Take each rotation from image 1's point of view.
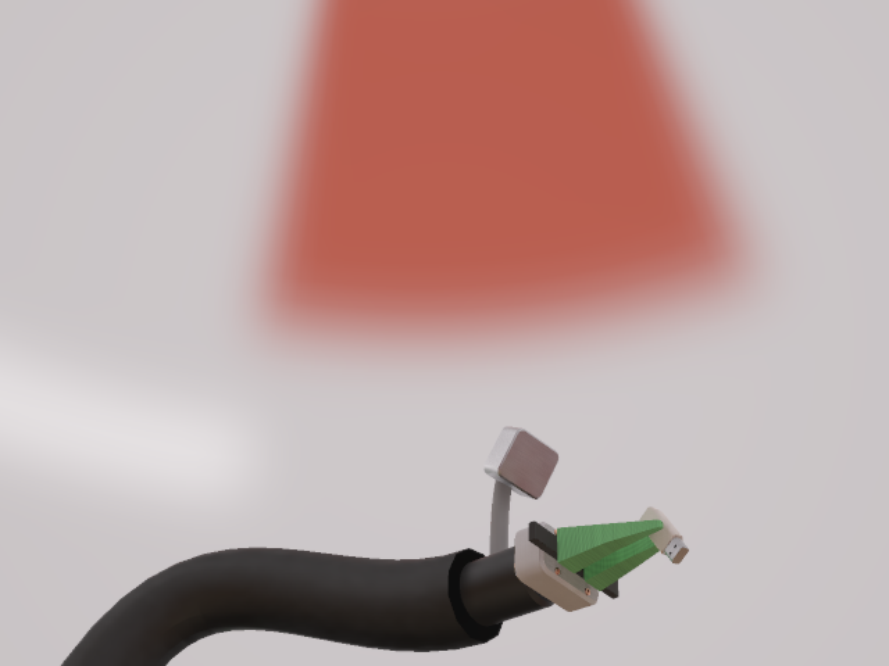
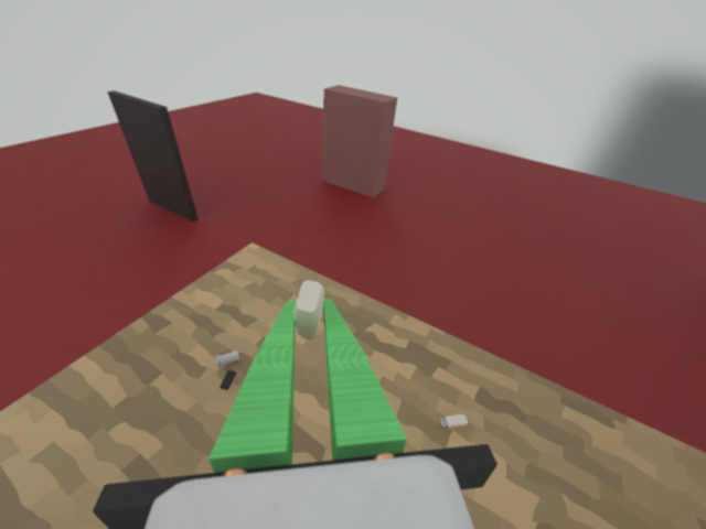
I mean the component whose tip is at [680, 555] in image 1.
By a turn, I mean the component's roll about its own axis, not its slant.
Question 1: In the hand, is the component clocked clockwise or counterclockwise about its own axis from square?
Counterclockwise
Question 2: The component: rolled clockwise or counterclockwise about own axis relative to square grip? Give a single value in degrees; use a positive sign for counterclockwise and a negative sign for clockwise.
+16
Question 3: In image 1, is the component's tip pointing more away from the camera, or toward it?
Toward
